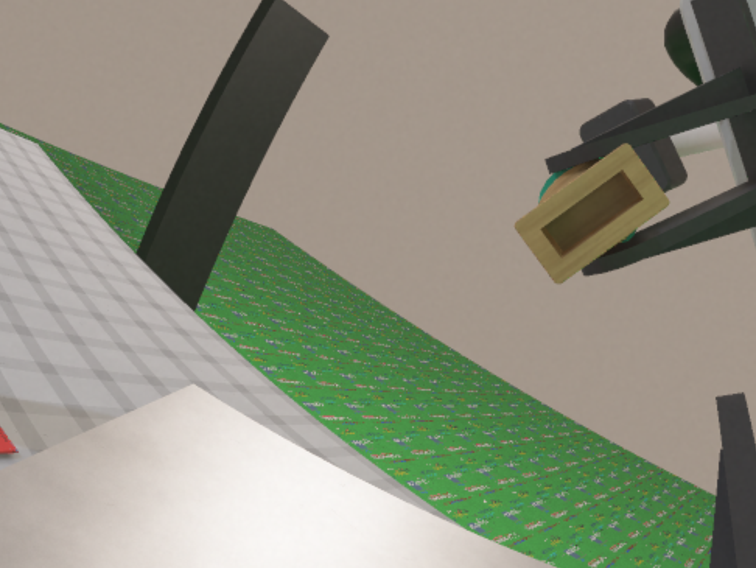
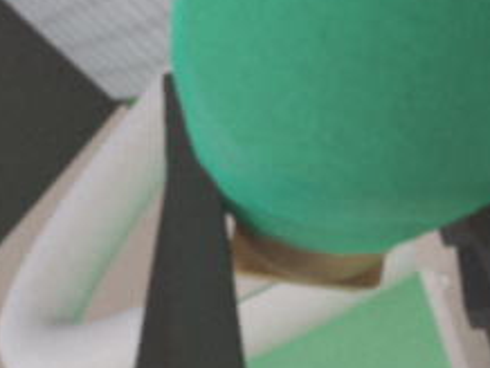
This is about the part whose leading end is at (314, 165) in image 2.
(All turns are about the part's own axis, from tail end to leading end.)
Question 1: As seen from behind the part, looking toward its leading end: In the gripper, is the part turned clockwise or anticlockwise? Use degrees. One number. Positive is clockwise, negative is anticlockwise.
18

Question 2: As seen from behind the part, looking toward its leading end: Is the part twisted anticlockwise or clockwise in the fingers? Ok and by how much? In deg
Clockwise, 18°

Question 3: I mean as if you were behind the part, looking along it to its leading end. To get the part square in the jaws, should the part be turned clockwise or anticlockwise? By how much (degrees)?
Anticlockwise, 18°

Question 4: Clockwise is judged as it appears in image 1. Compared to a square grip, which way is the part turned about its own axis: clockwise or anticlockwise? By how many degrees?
Anticlockwise, 18°
